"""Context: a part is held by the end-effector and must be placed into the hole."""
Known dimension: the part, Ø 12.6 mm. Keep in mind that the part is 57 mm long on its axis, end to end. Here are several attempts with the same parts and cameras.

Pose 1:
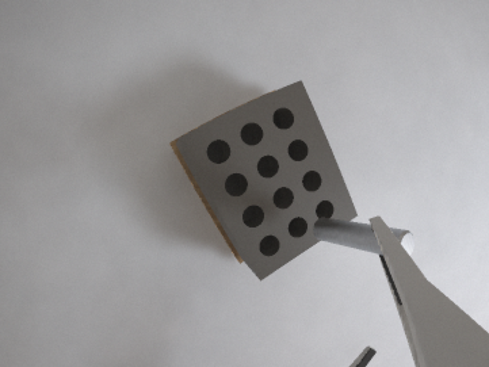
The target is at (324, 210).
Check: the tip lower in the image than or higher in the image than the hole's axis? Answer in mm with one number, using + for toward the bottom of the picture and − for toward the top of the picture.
11
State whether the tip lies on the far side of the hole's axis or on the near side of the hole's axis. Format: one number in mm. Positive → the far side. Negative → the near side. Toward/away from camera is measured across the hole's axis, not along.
-11
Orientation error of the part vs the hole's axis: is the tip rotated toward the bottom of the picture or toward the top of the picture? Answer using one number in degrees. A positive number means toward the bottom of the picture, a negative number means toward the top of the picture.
8
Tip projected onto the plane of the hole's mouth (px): (304, 221)

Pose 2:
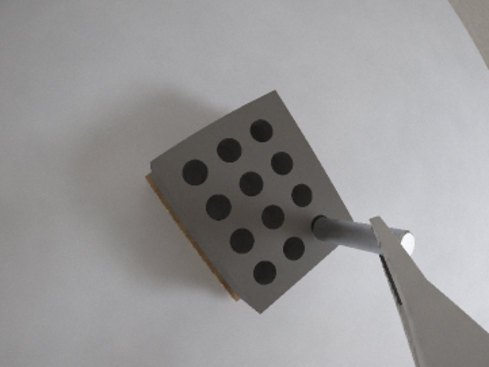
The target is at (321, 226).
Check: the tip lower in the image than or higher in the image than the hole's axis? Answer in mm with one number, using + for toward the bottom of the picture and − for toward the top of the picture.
1
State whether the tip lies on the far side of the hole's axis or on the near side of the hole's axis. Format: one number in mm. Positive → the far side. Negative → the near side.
-2
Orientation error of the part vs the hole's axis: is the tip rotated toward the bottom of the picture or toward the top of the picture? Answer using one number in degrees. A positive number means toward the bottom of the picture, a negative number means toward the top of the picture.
-6
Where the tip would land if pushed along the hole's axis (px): (317, 228)

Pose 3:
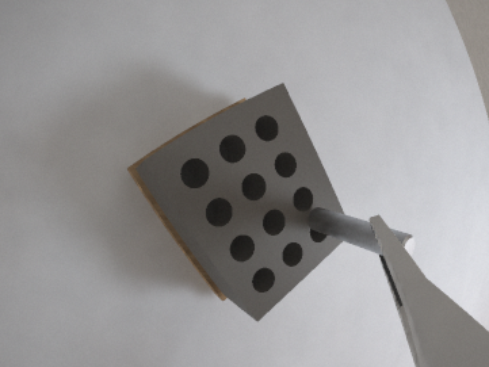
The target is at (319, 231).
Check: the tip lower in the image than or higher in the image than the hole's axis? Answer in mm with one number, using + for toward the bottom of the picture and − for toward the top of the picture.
-6
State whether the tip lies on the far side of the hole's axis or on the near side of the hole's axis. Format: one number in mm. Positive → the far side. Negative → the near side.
-6
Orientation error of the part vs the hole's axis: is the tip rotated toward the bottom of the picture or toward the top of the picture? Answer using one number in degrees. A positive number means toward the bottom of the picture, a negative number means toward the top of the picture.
-7
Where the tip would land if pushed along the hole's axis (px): (313, 218)

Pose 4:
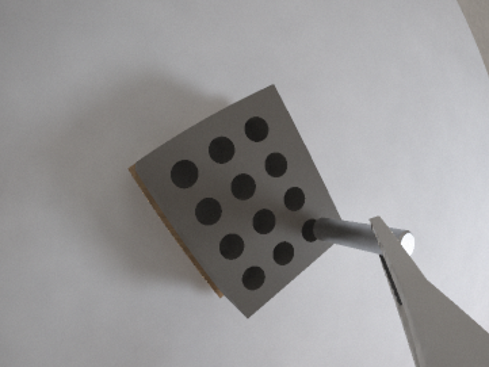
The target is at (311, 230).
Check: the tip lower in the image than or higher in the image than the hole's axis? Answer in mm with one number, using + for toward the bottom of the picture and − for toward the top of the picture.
-2
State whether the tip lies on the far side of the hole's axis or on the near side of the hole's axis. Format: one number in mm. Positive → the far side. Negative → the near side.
3
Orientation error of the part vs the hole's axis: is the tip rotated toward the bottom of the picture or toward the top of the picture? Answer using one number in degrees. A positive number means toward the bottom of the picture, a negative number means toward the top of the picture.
1
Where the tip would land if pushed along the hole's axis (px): (317, 227)

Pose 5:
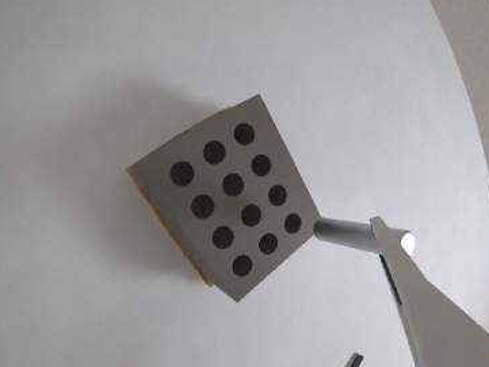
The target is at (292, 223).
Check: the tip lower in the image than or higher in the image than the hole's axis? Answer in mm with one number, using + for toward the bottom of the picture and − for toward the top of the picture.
0
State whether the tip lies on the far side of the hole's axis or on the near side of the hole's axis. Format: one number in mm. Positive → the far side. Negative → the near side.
0
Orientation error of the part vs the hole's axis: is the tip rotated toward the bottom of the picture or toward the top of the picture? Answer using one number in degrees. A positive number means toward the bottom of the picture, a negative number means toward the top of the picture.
0
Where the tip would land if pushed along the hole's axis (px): (292, 223)

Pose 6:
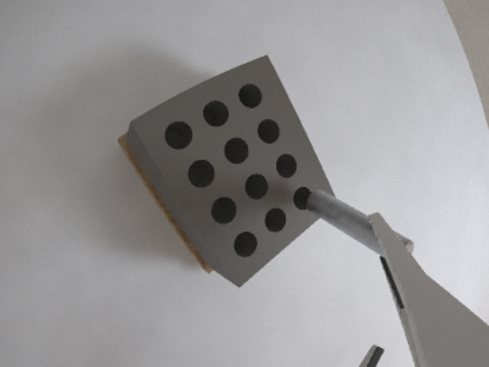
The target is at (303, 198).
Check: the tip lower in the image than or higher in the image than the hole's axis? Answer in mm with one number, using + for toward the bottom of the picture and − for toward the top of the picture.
0
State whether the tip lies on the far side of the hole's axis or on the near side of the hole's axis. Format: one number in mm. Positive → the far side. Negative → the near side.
-2
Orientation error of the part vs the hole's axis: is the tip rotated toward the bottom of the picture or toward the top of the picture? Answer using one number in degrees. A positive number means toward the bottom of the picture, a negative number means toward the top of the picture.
-20
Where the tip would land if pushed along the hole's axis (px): (300, 199)

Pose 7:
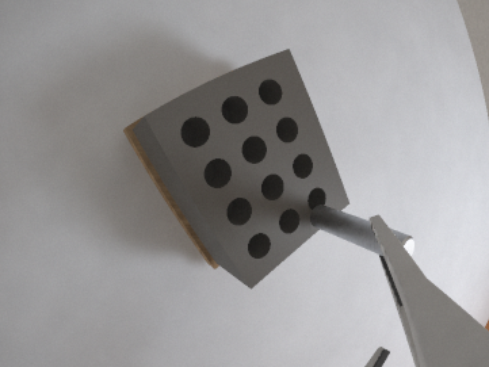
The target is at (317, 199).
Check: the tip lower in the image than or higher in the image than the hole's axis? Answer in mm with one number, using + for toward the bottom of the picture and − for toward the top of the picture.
8
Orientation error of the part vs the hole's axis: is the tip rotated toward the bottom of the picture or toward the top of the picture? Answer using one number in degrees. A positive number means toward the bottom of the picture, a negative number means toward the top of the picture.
-5
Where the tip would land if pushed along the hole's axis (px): (314, 214)

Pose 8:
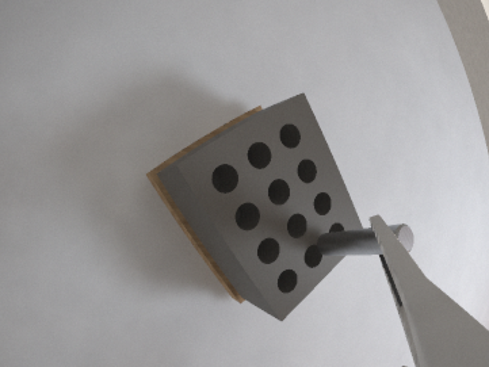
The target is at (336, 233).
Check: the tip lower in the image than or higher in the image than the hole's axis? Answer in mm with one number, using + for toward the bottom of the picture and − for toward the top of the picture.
7
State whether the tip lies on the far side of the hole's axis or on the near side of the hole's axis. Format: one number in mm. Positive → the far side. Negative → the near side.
-9
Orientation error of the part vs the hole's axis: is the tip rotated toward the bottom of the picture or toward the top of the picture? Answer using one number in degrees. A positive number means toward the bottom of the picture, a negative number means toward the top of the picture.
10
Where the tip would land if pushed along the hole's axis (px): (323, 244)
